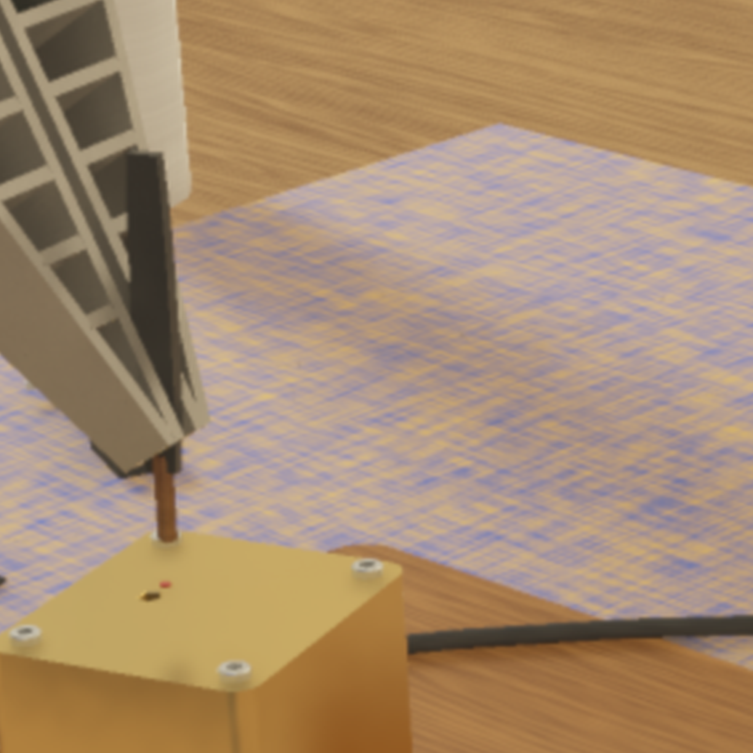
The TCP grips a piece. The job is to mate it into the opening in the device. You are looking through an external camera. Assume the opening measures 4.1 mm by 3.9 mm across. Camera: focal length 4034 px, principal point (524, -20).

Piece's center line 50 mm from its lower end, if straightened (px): (147, 252)
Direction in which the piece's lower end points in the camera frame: [0.04, 0.97, 0.23]
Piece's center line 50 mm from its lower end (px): (150, 250)
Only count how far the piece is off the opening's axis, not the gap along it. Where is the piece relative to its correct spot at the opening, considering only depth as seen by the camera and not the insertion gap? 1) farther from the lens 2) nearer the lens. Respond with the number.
2
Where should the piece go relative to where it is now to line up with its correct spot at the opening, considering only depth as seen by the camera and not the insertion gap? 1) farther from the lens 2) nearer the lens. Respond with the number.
1
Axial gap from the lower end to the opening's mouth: 11.7 mm
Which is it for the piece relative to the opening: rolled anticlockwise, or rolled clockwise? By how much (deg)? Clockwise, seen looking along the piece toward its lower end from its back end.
Hard to tell from this view: probably between 38° clockwise and 20° anticlockwise. A closer look or another angle would help.
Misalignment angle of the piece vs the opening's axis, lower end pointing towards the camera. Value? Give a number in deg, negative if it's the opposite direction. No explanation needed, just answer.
1
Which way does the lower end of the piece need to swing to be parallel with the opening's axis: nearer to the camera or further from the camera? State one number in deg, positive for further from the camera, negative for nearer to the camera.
1
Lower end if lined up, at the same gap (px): (145, 531)
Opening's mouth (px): (150, 596)
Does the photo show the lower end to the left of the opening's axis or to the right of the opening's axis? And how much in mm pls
Right, 3.7 mm
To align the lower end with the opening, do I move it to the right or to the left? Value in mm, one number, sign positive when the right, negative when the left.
-3.7
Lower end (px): (168, 540)
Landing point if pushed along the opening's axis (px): (173, 606)
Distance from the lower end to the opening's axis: 6.2 mm
